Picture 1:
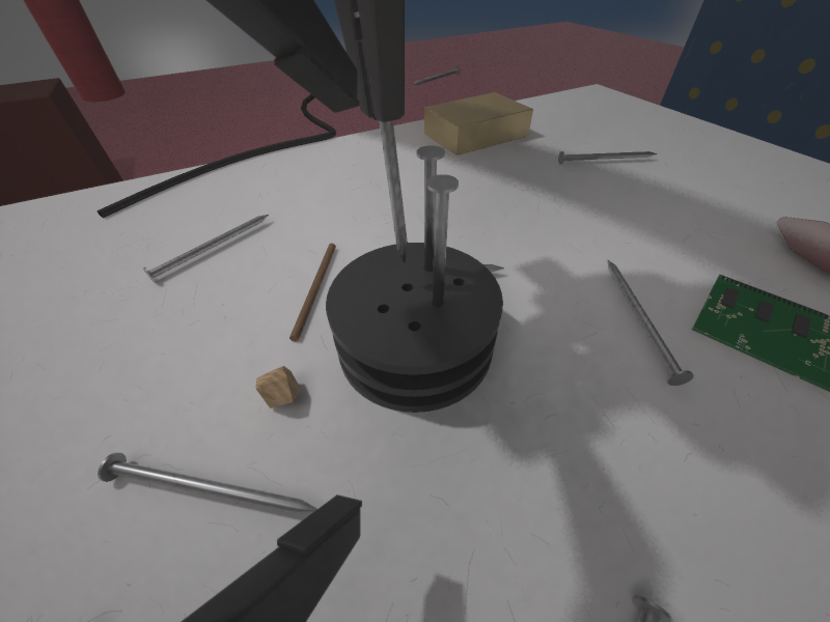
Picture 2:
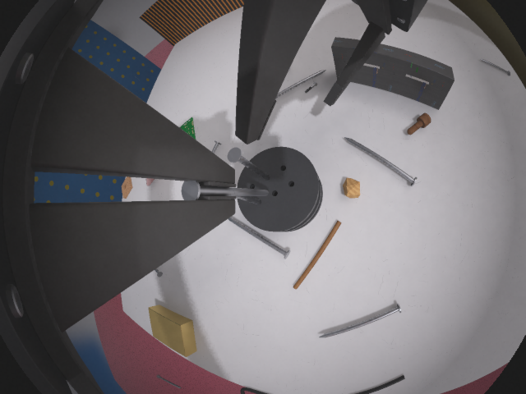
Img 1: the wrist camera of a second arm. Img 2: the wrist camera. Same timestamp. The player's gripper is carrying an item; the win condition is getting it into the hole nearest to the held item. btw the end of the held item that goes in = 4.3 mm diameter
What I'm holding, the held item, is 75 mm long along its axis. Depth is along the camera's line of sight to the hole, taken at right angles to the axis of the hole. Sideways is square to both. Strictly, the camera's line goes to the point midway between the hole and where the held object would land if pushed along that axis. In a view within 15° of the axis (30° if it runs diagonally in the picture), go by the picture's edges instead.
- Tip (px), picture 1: (404, 262)
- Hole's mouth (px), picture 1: (407, 287)
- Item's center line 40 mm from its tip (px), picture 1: (390, 152)
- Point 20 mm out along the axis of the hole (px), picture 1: (405, 246)
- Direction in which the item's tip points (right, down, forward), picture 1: [0.10, 0.80, 0.60]
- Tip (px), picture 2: (269, 193)
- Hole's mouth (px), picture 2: (274, 193)
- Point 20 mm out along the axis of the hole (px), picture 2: (264, 187)
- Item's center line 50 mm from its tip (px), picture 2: (228, 191)
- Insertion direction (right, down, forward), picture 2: [0.41, 0.18, 0.89]
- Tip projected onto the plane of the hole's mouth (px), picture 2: (274, 195)
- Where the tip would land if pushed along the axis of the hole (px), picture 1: (405, 284)
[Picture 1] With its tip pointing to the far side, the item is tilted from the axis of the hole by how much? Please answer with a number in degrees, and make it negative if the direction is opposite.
-10
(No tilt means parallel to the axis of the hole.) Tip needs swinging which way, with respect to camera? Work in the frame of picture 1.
Away from the camera.
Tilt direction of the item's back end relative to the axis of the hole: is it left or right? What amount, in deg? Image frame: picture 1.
Left, 4°
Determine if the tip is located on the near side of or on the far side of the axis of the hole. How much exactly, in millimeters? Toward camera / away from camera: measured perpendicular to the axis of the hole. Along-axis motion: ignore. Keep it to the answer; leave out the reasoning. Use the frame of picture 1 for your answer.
Far side, 2 mm
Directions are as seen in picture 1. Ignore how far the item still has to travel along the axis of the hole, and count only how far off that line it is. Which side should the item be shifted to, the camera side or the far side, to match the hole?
The camera side, 2 mm.
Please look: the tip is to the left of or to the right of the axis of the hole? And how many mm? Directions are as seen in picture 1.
Left, 1 mm
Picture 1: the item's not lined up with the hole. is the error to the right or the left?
to the left
